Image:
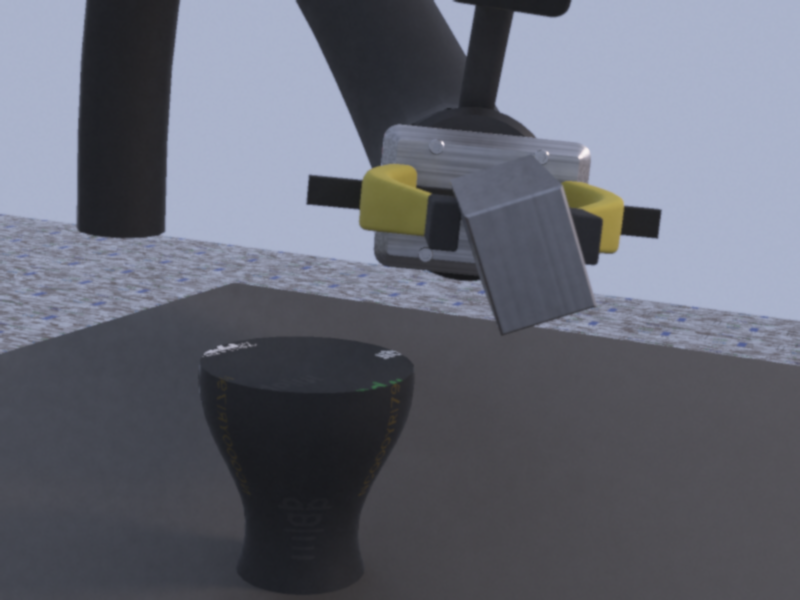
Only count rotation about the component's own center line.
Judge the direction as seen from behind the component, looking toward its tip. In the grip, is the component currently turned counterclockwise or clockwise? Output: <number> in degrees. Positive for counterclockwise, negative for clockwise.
-23

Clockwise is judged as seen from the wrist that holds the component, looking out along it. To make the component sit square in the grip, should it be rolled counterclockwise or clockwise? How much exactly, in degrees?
Counterclockwise, 23 degrees

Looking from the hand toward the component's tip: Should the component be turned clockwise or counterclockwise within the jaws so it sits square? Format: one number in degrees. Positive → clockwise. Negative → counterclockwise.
-23
